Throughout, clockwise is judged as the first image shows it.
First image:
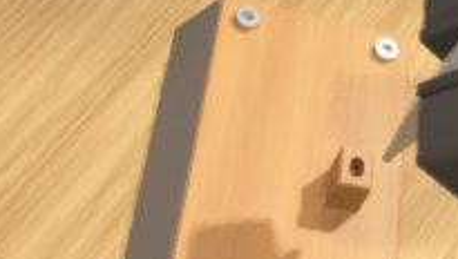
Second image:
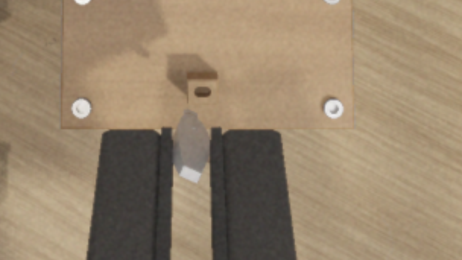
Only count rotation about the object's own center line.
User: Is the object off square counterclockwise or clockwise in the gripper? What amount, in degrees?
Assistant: 24.1° clockwise
